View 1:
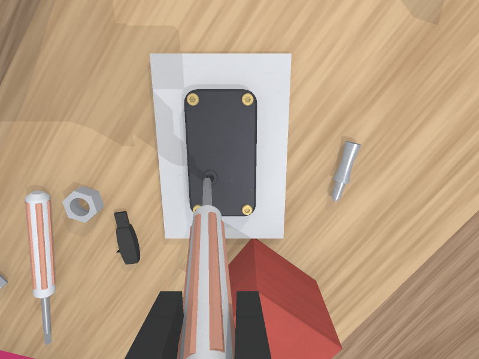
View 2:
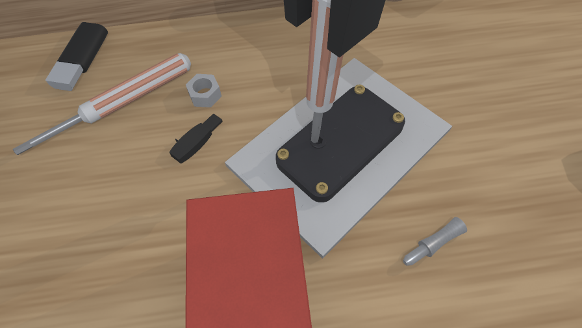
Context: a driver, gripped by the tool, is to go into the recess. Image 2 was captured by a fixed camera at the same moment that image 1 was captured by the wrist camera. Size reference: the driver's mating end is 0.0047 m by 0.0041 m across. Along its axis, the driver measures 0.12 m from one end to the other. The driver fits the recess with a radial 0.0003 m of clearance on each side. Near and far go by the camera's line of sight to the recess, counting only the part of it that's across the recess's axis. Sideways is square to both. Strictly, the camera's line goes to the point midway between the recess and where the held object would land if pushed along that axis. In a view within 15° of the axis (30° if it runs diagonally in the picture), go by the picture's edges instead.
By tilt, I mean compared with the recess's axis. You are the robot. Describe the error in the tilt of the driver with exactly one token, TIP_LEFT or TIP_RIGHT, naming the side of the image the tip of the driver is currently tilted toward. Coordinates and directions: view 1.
TIP_LEFT
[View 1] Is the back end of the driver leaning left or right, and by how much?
Right, 8°
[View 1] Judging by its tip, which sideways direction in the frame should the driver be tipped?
Right
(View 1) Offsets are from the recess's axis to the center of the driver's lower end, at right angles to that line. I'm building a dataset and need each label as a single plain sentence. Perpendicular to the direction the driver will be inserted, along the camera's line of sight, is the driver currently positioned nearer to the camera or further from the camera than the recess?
It is positioned further from the camera.
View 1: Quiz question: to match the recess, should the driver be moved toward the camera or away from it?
Toward it
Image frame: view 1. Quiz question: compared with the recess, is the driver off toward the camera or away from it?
Away from it
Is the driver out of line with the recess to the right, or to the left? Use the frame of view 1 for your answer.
left
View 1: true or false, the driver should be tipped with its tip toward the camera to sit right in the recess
false
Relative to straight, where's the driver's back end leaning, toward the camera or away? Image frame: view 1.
It's leaning away from the camera.
